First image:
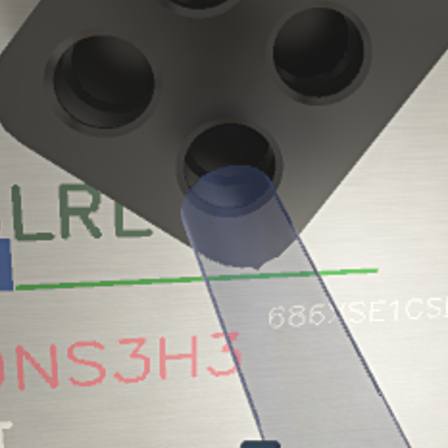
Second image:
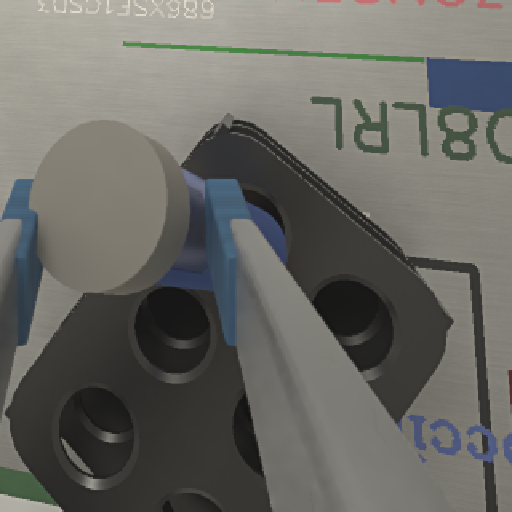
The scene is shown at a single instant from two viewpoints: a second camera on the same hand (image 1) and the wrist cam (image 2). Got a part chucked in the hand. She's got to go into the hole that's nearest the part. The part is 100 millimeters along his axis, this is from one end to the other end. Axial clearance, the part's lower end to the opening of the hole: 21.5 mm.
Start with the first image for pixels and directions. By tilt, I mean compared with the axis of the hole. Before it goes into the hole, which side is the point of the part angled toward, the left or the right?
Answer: It's angled toward the left.
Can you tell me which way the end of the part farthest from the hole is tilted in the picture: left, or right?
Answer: Right
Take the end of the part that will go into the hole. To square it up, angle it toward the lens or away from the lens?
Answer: Away from the lens
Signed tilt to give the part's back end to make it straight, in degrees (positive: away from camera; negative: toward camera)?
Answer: -19.1°
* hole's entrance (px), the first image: (230, 168)
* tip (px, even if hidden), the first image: (227, 200)
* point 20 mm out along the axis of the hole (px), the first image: (231, 195)
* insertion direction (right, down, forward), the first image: [-0.20, -0.24, 0.95]
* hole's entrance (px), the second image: (246, 231)
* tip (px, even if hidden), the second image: (248, 249)
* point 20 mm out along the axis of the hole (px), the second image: (245, 249)
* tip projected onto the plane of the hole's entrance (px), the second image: (249, 229)
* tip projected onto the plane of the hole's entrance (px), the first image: (226, 170)
